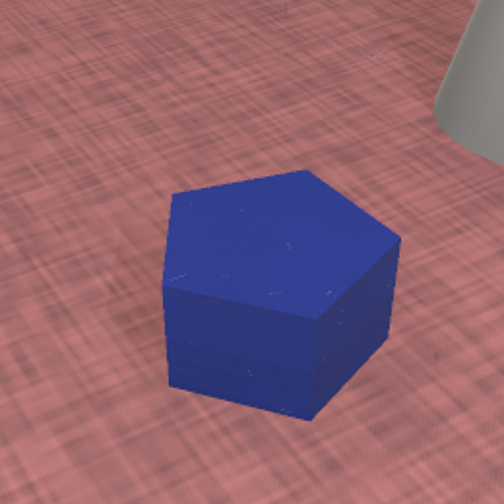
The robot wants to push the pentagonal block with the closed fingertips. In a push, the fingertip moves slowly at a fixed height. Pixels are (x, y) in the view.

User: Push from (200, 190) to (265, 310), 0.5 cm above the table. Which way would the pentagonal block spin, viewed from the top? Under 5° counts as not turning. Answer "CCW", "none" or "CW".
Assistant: none
